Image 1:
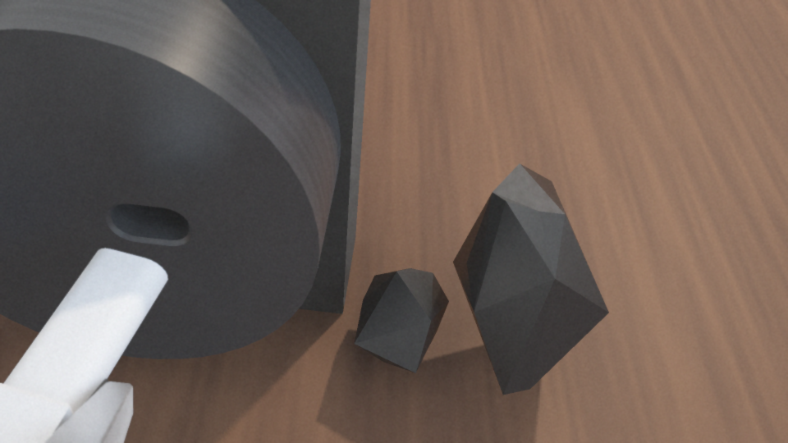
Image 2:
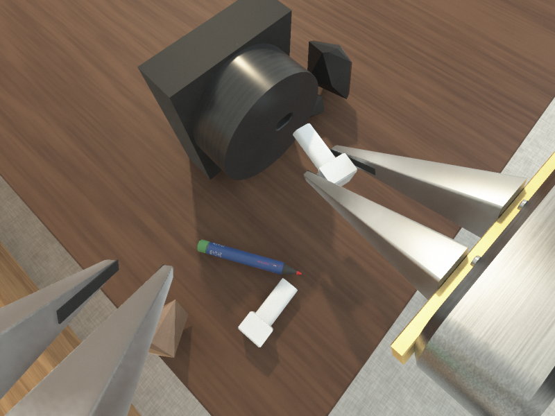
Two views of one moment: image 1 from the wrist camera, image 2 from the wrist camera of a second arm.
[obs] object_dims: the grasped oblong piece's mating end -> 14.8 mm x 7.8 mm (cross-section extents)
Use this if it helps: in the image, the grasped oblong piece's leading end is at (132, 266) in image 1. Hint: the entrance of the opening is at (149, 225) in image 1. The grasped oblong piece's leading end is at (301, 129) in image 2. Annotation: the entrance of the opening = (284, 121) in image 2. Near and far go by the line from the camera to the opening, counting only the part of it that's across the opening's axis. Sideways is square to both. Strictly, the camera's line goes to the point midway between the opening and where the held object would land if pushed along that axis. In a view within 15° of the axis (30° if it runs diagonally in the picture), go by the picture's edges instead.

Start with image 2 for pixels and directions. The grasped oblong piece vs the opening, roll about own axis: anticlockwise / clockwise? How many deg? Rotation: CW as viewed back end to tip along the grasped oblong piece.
Anticlockwise, 2°
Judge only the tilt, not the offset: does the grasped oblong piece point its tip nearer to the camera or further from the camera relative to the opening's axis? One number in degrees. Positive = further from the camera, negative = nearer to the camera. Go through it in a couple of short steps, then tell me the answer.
If it were straight, the grasped oblong piece would be seen about 70° from end-on
It's seen about 69° from end-on
Its back end leans 70 - 69 = 1° nearer to the camera, so its tip points further from the camera
So: 1
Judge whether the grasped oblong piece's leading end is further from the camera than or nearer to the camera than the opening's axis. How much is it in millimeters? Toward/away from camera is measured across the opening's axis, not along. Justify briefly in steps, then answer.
Image 2: tip at (301, 129), opening at (284, 121)
Image 1: tip at (132, 266), opening at (149, 225)
Let g be the gap along the axis, d the offset away from image 2's camera, and s the offset downward in image 2
s ≈ -3.7 mm
In image 2 it looks 12.9 mm out along the axis: 0.92 g + 0.4 d = 12.9
In image 1 it looks 0.2 mm across the axis (right is positive): 0.78 d - 0.63 s = 0.2
Solving: g = 15.2 mm, d = -2.7 mm
So: Nearer, 2.7 mm
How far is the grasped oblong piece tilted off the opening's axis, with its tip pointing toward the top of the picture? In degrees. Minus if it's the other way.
12
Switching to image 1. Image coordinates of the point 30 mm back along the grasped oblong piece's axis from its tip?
(44, 400)
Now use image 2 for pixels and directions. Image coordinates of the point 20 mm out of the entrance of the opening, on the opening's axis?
(303, 138)
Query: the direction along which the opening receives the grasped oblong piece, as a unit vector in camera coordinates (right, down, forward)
[-0.69, -0.67, 0.26]
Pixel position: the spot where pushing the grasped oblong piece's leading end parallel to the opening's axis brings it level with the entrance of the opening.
(286, 116)
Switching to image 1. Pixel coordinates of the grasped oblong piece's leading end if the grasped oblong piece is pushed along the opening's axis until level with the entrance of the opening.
(156, 212)
